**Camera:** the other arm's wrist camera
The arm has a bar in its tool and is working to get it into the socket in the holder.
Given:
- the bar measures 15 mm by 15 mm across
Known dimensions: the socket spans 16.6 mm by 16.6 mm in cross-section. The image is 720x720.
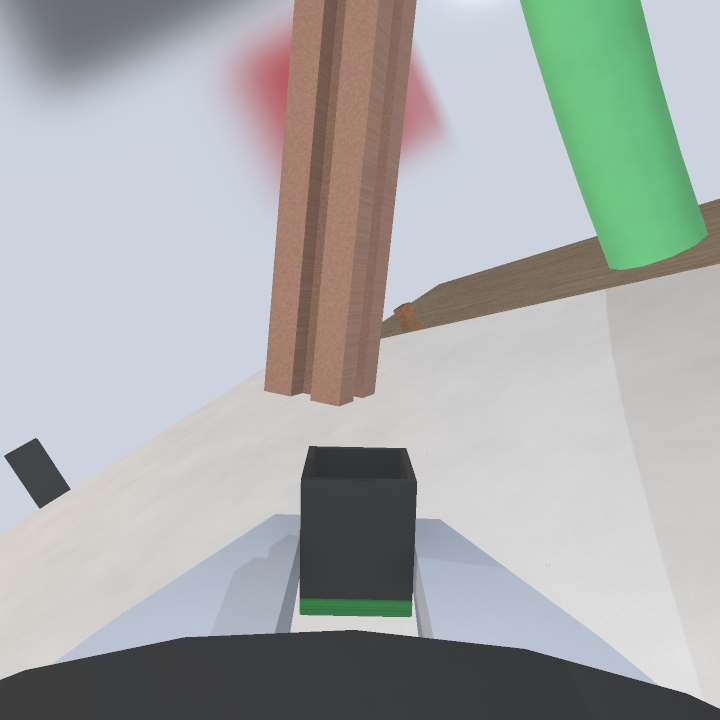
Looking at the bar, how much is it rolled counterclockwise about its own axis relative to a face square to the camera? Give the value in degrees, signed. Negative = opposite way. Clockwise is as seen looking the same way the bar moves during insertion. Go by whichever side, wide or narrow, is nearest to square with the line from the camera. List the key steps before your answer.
Across its leading end, its midline runs from [286, 385] to [357, 399]
Square to the camera, that would run from [280, 388] to [361, 396]
So it's rolled about 28° clockwise
Final answer: -28

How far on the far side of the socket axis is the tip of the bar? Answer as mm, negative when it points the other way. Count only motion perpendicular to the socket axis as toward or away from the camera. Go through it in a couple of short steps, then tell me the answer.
Leading end at [321, 392], socket at [358, 462]
Gap along the axis ≈ 12.1 mm
Pushed straight in, it lands at [320, 455]
Its miss has a component of 6.0 px to the far side
Scale that way ≈ 1.68 px/mm
Offset = 6.0 / 1.68 = 3.6 mm
Final answer: 3.6

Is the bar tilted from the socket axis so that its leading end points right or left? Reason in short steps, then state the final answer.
Leading end at [321, 392]
50 mm back along its center line: [347, 107]
If it were straight, that would be at [325, 106]
The difference has a component of 22.2 px right
At about 5.84 px/mm, that's 22.2 / 5.84 = 3.8 mm
Its tail end leans asin(3.8 / 50) = 4° that way, so its leading end points left
Final answer: Left

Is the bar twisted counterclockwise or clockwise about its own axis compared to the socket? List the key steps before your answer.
Across its leading end, its midline runs from [286, 385] to [357, 399]
Matched to the socket, that would run from [280, 388] to [361, 396]
So it's rolled about 26° clockwise
Final answer: Clockwise
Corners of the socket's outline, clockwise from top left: [315, 448], [400, 450], [408, 479], [309, 477]
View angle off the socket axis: 72 degrees
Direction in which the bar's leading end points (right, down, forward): [-0.10, 0.98, 0.15]
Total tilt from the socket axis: 4 degrees
